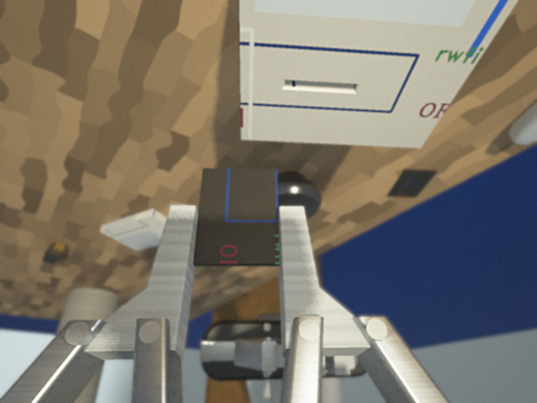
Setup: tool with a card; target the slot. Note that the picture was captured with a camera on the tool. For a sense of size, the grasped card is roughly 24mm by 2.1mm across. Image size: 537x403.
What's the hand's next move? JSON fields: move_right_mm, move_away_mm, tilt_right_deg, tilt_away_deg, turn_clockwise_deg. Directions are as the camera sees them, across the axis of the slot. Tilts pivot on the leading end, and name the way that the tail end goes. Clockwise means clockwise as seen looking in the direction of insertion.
{"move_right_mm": 27.6, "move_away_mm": -11.7, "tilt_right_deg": 0, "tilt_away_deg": -6, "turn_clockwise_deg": 1}
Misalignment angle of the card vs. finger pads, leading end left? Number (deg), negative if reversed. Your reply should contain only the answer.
0
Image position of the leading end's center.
(240, 170)
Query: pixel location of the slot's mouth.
(320, 86)
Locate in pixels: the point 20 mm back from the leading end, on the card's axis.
(238, 226)
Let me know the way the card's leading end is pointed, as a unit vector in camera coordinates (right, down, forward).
[-0.02, -0.89, 0.46]
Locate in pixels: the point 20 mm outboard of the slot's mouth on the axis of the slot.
(326, 127)
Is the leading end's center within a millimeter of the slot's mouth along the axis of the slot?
no
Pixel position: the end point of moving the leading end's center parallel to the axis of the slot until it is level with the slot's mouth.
(243, 117)
